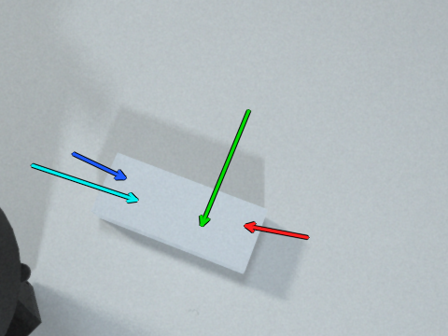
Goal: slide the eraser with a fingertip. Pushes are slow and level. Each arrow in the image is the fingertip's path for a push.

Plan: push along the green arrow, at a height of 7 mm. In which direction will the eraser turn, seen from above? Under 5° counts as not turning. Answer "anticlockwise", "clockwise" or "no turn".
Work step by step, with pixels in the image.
The push goes from (248, 110) to (201, 224).
In the image, it goes mostly down.
The center of mass is at (180, 213).
The push's line passes right of the center of mass.
Pushing down, right of the center of mass, turns it clockwise.
Answer: clockwise
